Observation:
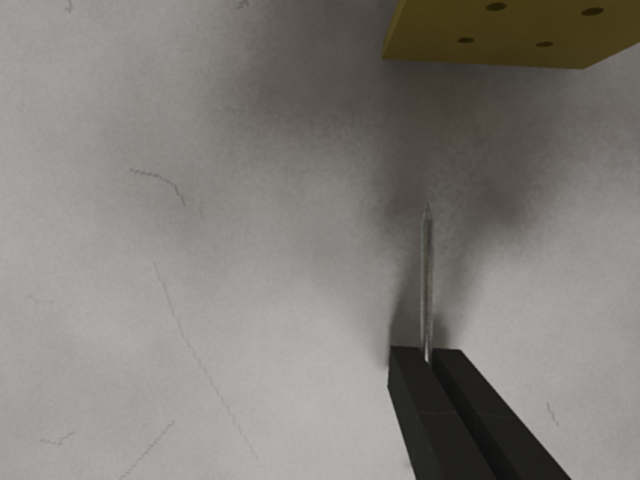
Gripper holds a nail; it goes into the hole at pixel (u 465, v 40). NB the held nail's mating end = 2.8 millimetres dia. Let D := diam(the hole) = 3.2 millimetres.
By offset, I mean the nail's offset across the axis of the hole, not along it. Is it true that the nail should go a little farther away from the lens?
No
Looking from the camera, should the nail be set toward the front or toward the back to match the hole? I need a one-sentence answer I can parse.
It should be set toward the front.
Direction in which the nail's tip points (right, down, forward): [-0.03, -0.98, -0.18]
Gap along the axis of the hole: 3.2 cm
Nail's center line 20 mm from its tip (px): x=426, y=290
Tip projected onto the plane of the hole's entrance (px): x=440, y=49
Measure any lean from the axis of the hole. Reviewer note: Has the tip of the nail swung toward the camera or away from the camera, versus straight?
The tip has swung 5° toward the camera.
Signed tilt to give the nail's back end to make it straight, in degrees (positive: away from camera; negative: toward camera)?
-5°
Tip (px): x=427, y=202
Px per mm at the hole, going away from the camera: 1.8
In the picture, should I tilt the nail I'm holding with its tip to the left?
No
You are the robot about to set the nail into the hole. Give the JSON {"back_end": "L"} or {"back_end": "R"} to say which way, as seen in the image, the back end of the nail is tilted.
{"back_end": "R"}
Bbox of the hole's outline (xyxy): [457, 37, 474, 43]
